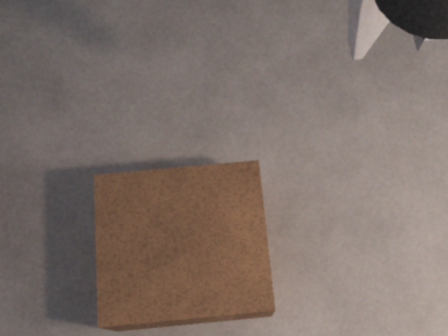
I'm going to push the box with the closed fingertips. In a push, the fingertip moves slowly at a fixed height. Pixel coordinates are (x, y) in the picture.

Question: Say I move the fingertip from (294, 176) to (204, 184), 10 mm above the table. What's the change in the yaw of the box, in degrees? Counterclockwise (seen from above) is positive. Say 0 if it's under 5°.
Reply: 25
